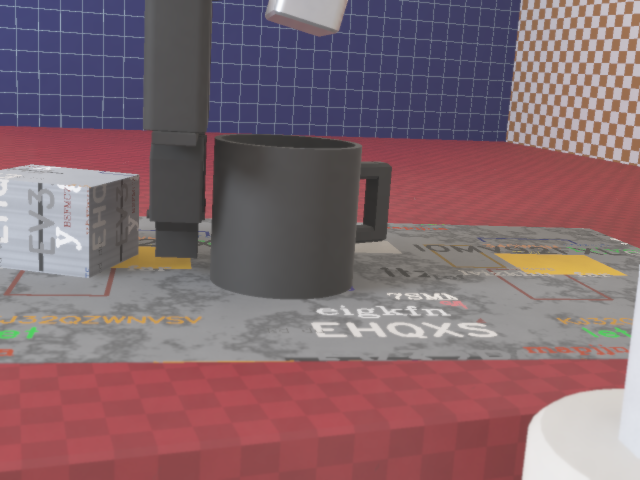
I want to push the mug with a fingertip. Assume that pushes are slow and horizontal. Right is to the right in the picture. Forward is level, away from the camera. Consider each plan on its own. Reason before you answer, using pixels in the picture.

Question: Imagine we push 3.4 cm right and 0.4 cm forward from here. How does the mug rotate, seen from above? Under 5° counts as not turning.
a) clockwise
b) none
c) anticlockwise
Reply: Center of mass: (293, 222)
Path: (176, 254) to (239, 256)
Looking along the push, its line passes 0.1 cm right of the center of mass.
That leaves almost no lever to turn it.
Answer: b

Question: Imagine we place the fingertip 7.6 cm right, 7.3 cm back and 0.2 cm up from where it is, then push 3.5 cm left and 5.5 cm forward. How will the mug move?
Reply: Center of mass: (293, 222)
Path: (315, 295) to (249, 262)
Looking along the push, its line passes 3.2 cm left of the center of mass.
Pushing on the left turns it clockwise.
Answer: It slides, and turns clockwise by about 35° (seen from above).
